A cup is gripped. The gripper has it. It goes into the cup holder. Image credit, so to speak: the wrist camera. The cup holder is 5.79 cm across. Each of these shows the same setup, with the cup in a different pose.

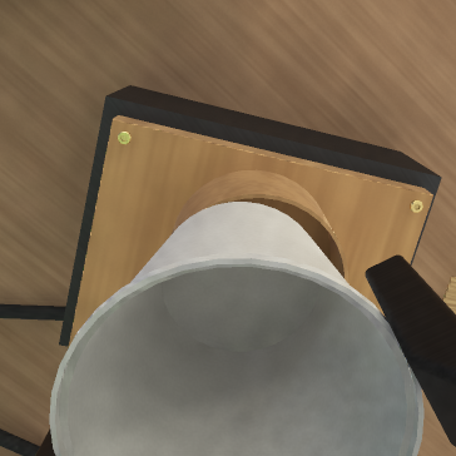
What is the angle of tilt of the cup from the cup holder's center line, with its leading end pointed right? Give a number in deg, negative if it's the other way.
2
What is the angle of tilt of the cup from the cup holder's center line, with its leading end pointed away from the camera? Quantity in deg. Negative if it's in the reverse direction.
-1
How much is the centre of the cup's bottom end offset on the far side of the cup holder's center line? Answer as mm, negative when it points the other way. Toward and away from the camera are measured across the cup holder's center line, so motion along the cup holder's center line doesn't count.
-8
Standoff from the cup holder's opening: 13 mm

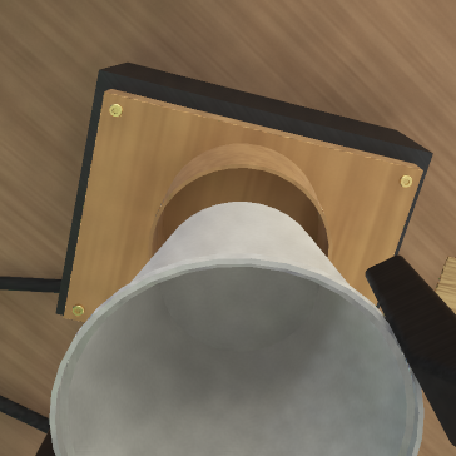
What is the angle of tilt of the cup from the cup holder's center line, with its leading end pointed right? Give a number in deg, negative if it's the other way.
0
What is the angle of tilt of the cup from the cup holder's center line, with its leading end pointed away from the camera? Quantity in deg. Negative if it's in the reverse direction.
0
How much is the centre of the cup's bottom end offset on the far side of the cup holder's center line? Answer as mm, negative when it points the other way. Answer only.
0
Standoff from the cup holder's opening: 19 mm

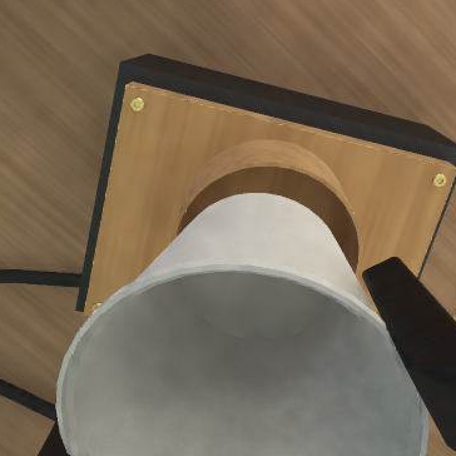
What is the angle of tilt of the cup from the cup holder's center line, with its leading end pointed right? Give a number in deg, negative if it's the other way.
4
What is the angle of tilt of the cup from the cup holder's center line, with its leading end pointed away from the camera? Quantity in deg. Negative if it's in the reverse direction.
-2
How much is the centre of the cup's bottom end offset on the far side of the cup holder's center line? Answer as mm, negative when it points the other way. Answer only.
-1
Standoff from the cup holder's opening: 12 mm

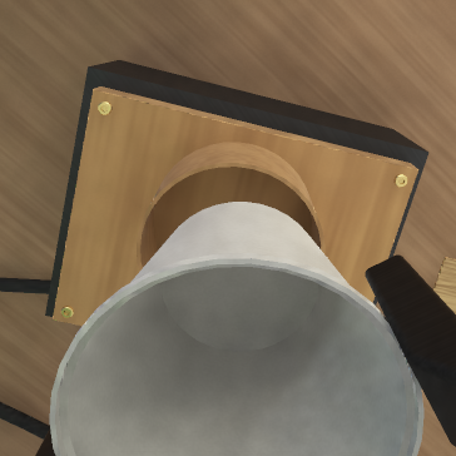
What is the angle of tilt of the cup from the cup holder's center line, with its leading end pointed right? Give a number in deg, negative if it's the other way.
0
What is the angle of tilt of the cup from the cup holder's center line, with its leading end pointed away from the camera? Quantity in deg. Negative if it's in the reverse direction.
0
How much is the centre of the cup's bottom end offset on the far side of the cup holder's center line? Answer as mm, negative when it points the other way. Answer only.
1
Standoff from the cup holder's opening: 15 mm
